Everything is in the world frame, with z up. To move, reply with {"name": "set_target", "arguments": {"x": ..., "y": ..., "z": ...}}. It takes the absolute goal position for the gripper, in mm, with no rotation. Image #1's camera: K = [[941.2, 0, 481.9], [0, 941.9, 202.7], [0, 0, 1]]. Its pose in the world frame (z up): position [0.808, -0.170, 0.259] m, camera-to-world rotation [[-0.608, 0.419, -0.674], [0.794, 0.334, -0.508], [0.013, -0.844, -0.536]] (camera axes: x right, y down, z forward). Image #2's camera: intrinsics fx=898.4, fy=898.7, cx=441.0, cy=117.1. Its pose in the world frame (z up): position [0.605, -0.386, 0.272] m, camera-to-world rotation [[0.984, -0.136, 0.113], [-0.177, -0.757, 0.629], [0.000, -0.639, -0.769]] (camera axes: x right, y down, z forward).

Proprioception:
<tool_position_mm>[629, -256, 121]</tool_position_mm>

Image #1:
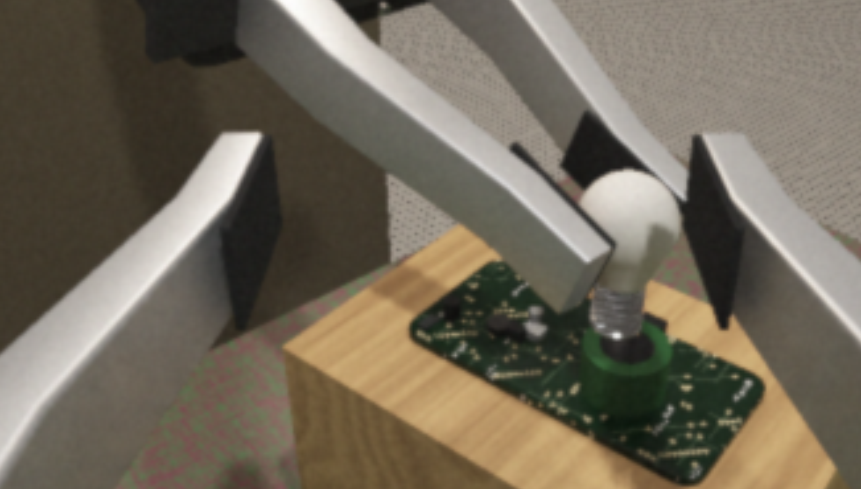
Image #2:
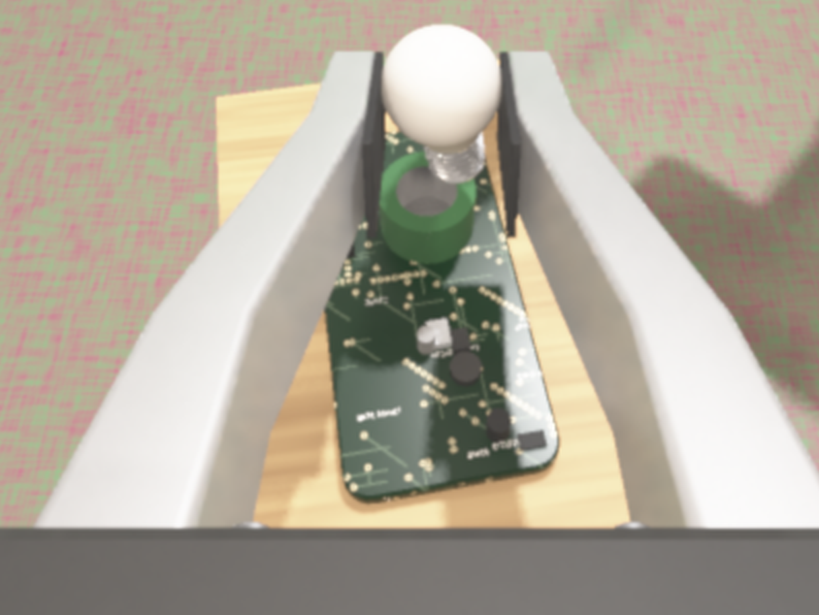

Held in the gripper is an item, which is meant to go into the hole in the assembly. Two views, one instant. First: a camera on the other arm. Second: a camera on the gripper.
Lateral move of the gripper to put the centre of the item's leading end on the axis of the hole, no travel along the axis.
{"name": "set_target", "arguments": {"x": 622, "y": -255, "z": 121}}
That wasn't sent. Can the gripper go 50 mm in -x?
{"name": "set_target", "arguments": {"x": 579, "y": -256, "z": 121}}
